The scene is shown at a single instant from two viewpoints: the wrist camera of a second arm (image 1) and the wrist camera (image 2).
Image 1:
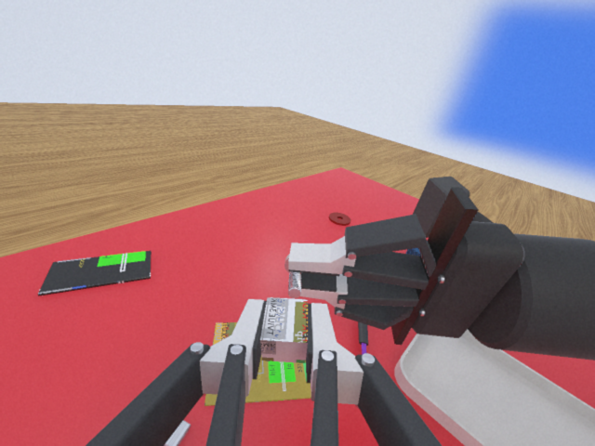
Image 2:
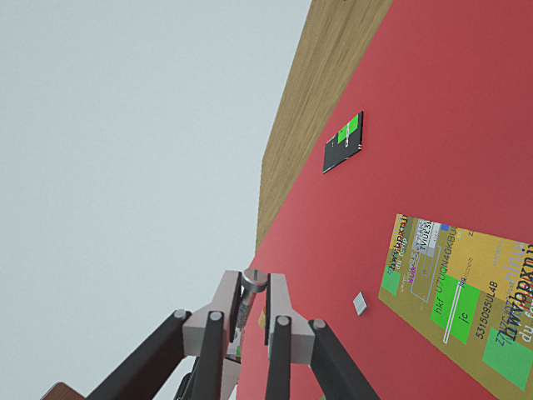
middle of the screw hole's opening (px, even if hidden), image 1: (284, 306)
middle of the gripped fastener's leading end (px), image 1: (294, 293)
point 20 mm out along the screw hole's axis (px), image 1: (287, 278)
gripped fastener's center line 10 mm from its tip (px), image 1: (295, 282)
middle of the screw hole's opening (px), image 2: (230, 334)
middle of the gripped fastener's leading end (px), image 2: (239, 323)
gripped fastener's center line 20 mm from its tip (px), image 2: (248, 295)
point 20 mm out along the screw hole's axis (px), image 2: (232, 307)
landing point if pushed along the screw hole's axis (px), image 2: (236, 341)
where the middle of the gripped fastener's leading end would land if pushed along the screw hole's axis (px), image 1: (293, 313)
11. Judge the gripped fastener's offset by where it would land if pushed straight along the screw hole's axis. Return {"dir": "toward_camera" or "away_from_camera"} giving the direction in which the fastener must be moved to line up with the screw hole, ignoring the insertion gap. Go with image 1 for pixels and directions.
{"dir": "toward_camera"}
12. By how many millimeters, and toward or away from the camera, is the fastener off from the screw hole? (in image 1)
5 mm away from the camera.
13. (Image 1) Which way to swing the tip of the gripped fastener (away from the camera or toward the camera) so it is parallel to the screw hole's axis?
away
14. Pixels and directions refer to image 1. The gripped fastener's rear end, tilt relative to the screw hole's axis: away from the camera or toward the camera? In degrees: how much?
10.2° away
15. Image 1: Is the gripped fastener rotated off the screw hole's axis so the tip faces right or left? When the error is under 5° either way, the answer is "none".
none
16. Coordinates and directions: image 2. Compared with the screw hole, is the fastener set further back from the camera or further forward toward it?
Further forward
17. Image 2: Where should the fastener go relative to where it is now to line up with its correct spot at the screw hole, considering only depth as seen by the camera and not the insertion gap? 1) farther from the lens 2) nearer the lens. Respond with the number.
1
